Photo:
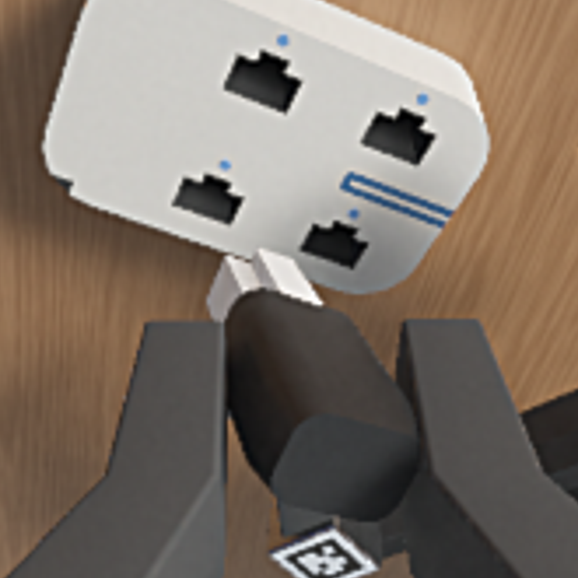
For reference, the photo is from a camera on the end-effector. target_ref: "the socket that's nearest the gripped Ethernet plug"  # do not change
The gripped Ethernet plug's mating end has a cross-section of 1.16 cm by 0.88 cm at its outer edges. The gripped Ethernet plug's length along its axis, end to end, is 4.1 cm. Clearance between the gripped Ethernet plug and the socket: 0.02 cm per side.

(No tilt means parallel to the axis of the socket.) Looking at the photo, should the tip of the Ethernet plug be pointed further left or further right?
It should be pointed further right.
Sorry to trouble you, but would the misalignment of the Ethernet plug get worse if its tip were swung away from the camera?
Yes
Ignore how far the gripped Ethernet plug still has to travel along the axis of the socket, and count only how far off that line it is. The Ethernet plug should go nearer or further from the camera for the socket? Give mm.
Nearer, 1.3 mm.
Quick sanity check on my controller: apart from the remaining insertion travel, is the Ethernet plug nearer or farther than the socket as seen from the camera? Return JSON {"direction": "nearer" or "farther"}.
{"direction": "farther"}
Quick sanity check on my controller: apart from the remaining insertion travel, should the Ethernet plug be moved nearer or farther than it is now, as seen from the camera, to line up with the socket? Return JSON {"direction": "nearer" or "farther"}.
{"direction": "nearer"}
